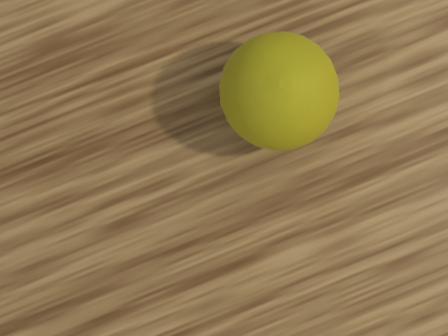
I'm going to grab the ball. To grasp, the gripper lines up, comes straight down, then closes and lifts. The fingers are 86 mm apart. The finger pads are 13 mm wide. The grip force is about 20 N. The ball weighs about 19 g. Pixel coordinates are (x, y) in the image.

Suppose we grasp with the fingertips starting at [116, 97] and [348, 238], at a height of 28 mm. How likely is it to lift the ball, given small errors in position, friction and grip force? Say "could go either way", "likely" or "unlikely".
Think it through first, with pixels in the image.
Way in: clear.
Between the pads: nothing. They close 6 mm to the side of it.
Answer: unlikely
